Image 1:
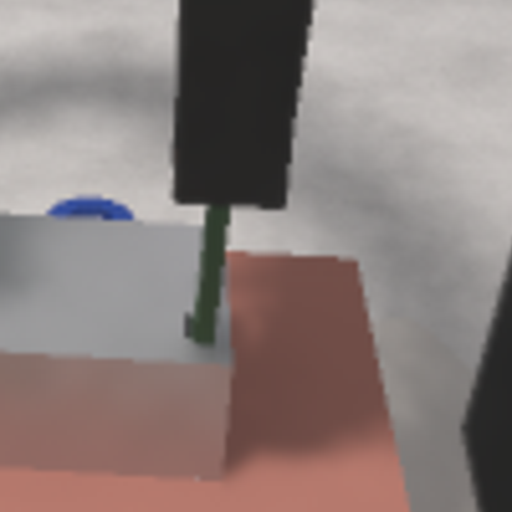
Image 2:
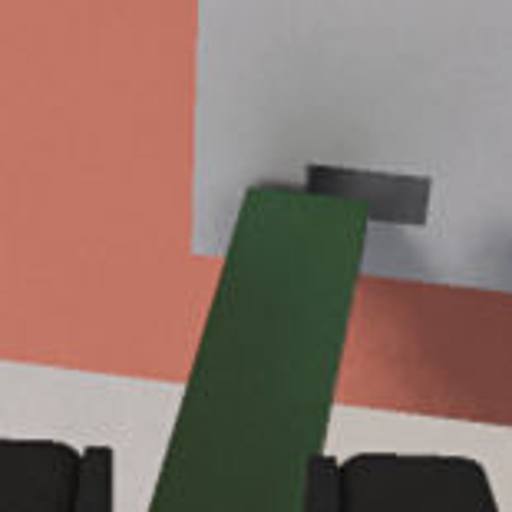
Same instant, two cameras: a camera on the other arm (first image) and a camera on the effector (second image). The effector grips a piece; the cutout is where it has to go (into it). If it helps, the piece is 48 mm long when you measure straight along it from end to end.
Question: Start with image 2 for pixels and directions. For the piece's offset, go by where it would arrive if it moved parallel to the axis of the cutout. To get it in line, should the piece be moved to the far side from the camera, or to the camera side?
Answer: To the camera side, 2 mm.
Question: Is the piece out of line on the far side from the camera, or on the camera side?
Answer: On the far side from the camera, 2 mm.
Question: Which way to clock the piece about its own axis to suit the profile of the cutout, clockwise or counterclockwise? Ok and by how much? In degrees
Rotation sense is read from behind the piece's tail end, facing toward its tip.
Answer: 0.0°
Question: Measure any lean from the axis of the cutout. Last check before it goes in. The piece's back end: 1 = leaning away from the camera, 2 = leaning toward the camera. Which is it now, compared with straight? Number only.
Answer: 1
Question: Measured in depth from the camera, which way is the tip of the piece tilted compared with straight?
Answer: Toward the camera
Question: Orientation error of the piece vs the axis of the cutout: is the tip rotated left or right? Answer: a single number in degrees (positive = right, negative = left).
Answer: +1.0
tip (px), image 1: (203, 331)
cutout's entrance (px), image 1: (195, 326)
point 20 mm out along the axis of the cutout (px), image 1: (201, 247)
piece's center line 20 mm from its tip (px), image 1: (212, 253)
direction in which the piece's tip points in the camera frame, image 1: [-0.07, 0.89, 0.44]
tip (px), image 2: (306, 216)
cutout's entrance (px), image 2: (366, 195)
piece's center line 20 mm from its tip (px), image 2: (265, 378)
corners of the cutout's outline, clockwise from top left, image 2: (306, 163), (432, 177), (425, 226), (302, 212)
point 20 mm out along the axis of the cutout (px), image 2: (340, 348)
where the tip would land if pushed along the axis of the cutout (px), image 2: (308, 204)
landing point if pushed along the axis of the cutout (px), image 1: (202, 338)
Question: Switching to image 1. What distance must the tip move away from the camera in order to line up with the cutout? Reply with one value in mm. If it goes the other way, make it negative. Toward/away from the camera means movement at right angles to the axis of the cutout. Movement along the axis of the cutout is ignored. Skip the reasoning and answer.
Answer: +4
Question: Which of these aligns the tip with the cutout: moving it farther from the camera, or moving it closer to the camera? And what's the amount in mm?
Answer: 4 mm farther
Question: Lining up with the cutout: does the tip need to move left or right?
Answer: left
